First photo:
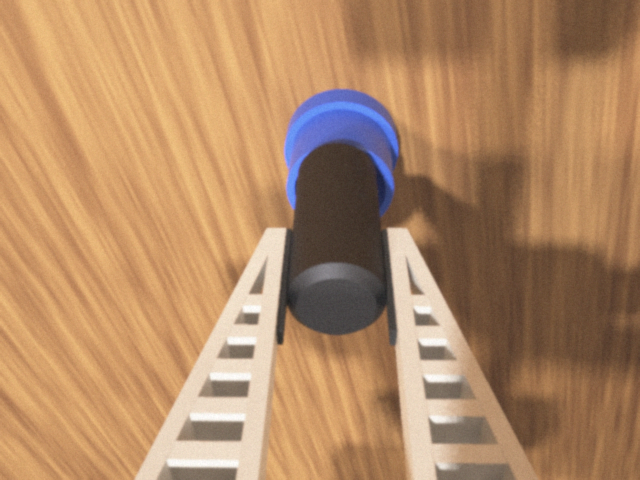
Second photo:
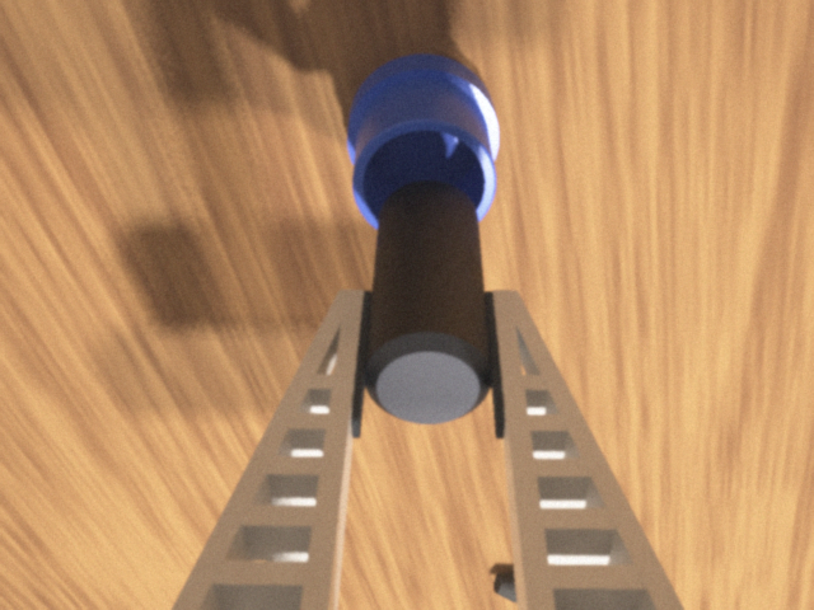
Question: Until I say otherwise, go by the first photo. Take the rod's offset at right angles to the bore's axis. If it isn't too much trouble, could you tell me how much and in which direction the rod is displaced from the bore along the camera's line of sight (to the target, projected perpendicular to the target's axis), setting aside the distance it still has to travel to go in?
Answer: 6 mm toward the camera
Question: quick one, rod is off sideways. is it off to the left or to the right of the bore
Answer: to the left
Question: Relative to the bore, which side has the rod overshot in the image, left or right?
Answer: Left
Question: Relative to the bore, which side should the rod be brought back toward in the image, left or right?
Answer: Right
